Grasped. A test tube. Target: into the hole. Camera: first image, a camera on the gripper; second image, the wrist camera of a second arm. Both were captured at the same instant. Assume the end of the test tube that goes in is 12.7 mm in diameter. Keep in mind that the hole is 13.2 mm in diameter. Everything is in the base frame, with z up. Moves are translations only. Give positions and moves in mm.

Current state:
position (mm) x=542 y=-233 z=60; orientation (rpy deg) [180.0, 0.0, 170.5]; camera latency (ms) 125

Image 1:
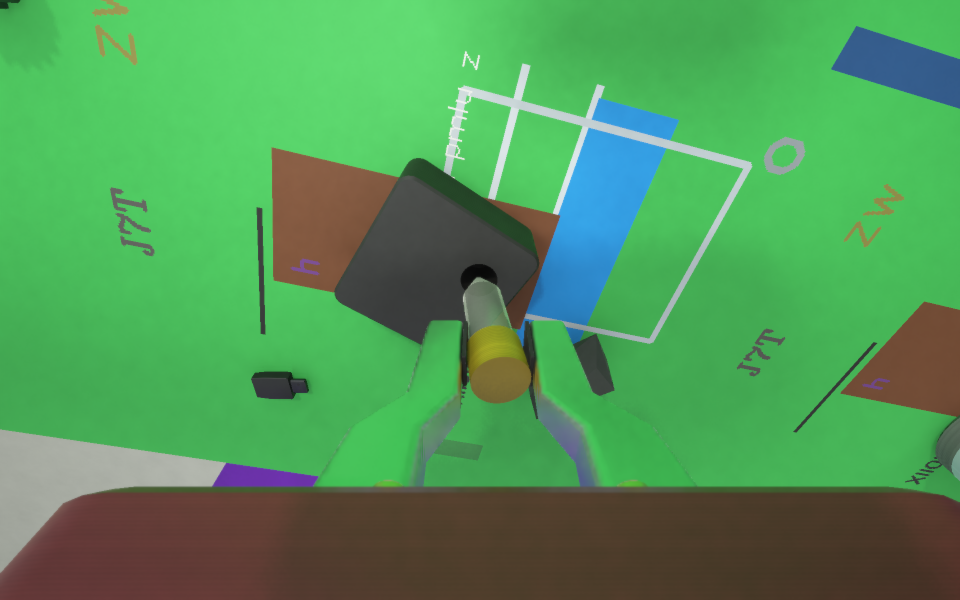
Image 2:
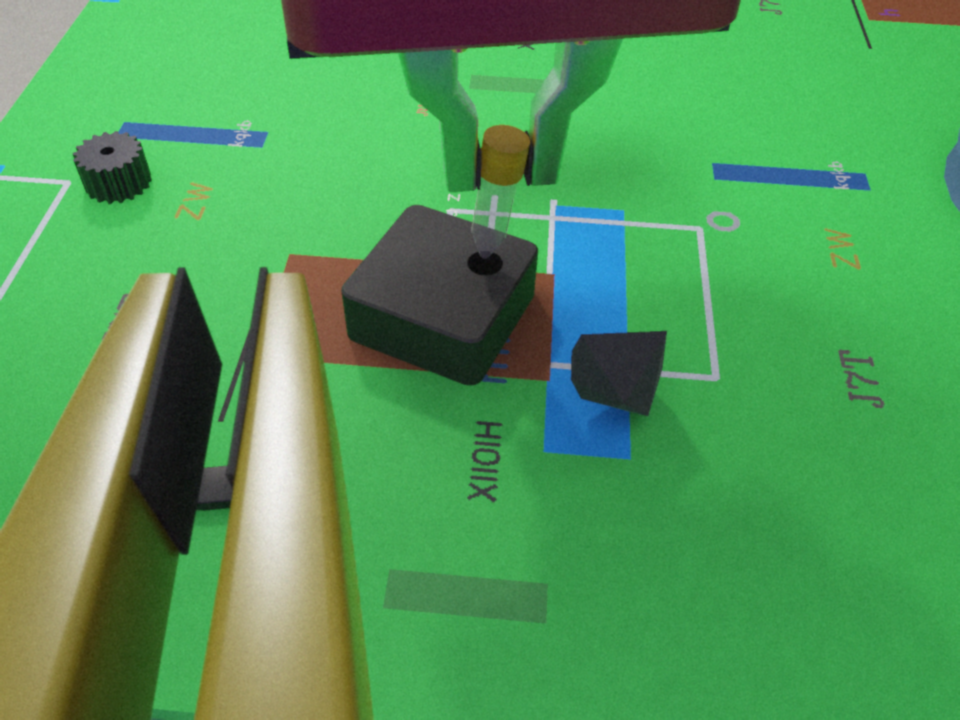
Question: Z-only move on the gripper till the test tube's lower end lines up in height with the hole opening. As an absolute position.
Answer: x=542 y=-233 z=57
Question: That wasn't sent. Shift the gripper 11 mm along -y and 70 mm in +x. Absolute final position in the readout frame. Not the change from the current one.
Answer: x=612 y=-244 z=60
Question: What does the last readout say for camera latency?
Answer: 125 ms
